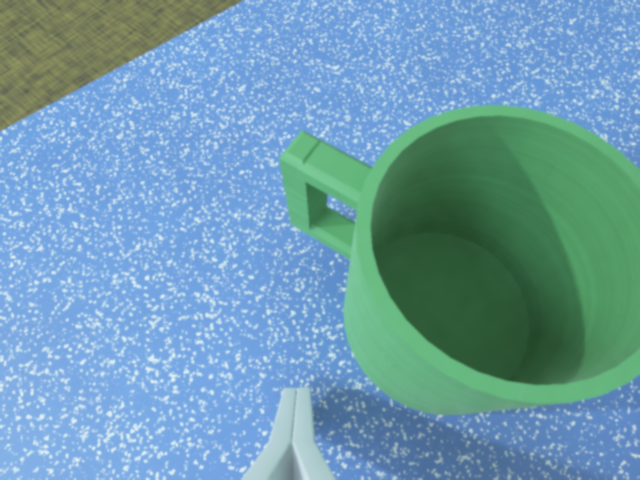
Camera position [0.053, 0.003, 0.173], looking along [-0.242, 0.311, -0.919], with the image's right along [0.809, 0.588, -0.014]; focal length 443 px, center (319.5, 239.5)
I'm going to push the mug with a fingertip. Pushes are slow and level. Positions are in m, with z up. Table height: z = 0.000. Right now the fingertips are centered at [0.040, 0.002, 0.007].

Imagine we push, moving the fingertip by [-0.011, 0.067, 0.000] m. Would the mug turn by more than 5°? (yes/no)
yes
